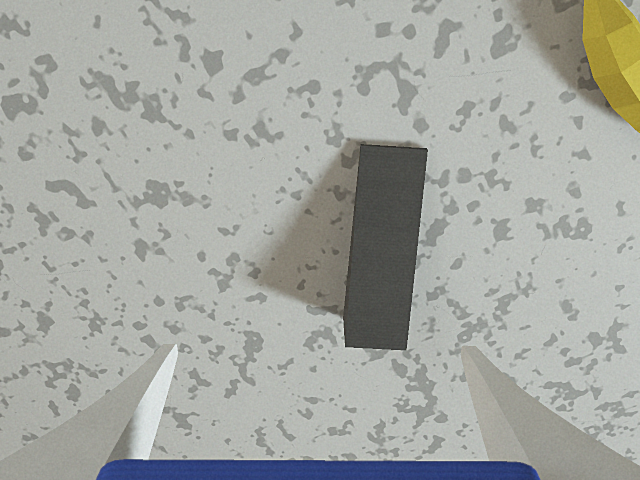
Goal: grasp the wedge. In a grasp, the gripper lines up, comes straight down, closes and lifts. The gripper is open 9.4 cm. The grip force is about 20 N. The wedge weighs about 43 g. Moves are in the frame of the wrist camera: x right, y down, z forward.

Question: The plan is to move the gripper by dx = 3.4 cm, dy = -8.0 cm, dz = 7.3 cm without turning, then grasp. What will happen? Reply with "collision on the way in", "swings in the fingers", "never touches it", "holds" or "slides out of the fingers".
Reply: slides out of the fingers

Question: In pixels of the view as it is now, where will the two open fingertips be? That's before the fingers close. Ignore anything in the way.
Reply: (292, 146) and (490, 147)
